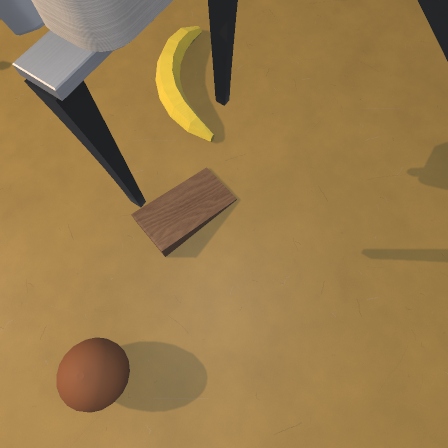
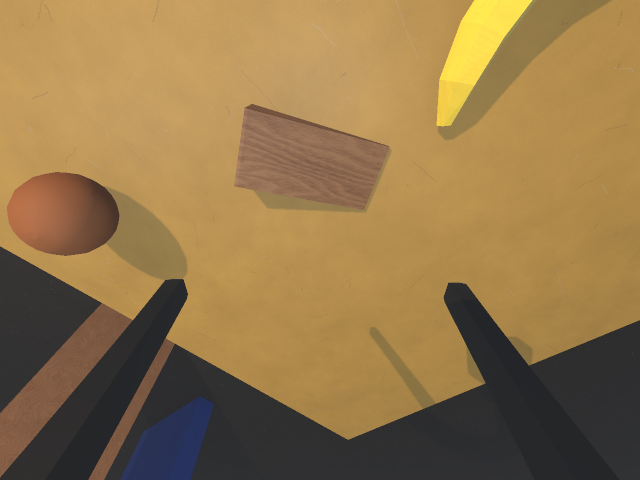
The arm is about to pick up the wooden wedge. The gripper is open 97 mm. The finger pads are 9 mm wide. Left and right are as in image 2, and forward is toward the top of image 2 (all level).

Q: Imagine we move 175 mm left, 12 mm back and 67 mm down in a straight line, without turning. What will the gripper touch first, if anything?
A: Nothing
